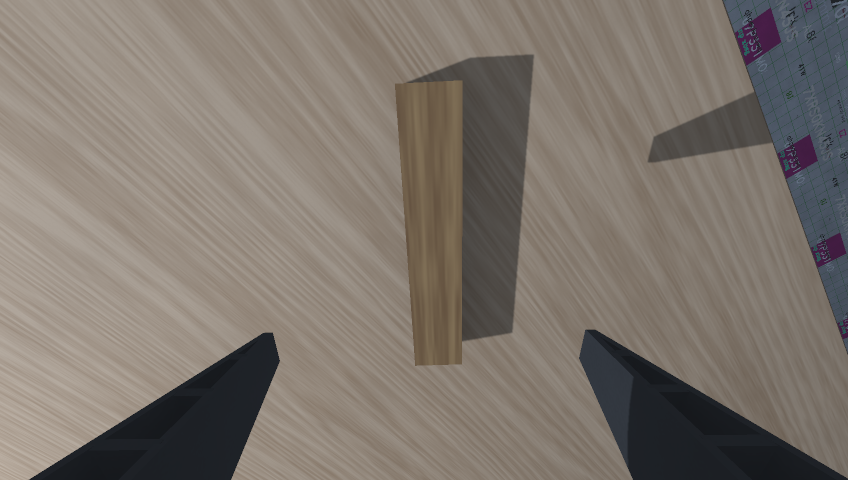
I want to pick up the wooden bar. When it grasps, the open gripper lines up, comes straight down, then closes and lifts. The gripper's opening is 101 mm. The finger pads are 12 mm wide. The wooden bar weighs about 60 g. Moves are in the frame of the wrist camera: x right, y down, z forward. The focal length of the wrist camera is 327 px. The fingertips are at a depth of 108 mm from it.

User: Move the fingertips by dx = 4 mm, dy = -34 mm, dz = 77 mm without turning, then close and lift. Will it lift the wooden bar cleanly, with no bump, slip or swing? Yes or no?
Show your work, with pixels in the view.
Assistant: Open fingertips: [344, 243] and [523, 240]
Their height above the table: 11 mm
Way in: clear.
The fingers overlap it by 10 mm from their tips.
Width at the pads: 29 mm
Once gripped, the pads press on it head-on.
Weight: about 60 g
Center of mass: [434, 241], 0 mm horizontally from the middle of where it's gripped
The pads can hold that.
Answer: Yes

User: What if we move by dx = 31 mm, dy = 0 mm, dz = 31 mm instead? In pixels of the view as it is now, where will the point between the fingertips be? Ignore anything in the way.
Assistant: [501, 322]

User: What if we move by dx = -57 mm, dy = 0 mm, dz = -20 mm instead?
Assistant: [217, 369]
